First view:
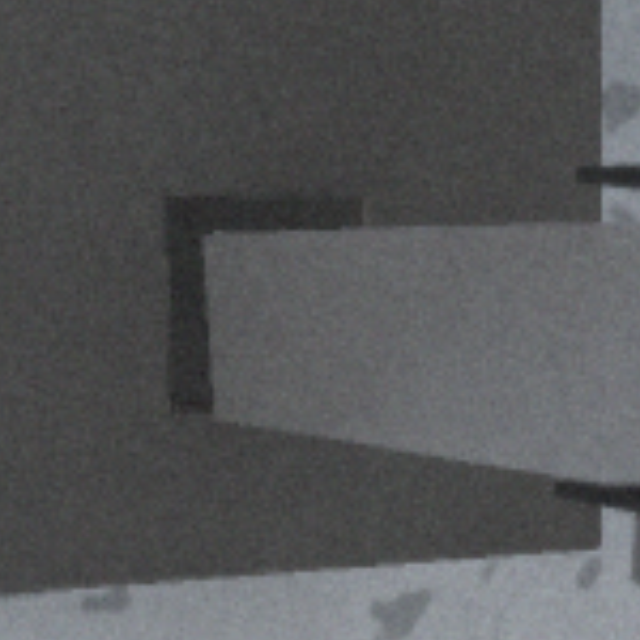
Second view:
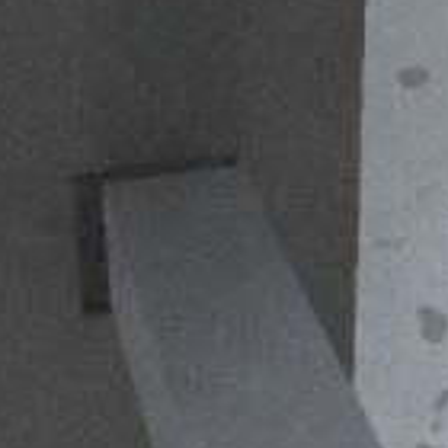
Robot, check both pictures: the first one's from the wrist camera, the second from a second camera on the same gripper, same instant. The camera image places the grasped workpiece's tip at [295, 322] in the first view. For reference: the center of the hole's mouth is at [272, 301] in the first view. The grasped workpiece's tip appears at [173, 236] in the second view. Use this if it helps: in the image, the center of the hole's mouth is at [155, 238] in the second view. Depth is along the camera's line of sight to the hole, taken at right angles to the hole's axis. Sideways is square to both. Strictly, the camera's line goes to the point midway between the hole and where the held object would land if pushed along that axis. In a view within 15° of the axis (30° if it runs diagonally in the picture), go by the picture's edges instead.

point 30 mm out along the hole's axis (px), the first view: [477, 315]
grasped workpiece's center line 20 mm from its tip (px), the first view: [421, 330]
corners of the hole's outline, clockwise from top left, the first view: [170, 195], [365, 198], [369, 400], [176, 407]
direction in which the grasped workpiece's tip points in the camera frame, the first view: [-0.53, -0.12, 0.84]
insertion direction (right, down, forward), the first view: [-0.55, -0.13, 0.83]
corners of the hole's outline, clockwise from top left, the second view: [76, 175], [230, 159], [231, 299], [82, 314]
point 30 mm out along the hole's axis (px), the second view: [218, 391]
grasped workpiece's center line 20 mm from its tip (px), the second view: [213, 338]
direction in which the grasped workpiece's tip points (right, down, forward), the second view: [0.00, -0.49, 0.87]
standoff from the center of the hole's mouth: 1.9 mm
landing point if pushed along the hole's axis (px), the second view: [170, 228]
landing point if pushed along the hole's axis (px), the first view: [284, 321]

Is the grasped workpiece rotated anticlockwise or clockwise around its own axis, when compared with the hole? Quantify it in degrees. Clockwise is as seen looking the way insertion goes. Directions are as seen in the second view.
2 deg anticlockwise

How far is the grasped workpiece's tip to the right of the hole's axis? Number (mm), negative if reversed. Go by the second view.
1.6

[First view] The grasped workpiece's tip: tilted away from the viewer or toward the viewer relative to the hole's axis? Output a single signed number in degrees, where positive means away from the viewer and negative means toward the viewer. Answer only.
1
